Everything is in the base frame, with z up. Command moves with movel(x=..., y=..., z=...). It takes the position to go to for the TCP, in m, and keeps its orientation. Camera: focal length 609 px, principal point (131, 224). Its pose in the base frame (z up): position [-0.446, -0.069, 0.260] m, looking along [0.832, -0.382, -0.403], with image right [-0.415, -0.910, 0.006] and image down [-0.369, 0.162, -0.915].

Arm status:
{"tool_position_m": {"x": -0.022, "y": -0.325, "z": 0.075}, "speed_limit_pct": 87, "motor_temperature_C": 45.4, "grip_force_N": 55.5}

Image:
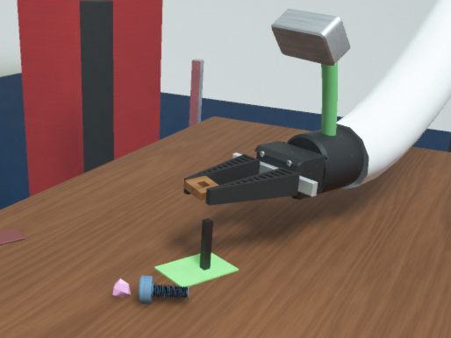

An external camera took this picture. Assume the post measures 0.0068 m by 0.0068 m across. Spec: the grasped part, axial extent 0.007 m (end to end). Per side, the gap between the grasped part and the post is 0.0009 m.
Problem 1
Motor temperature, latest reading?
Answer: 45.4 C
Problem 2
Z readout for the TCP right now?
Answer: 0.075 m
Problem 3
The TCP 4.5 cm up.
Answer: movel(x=-0.022, y=-0.325, z=0.120)
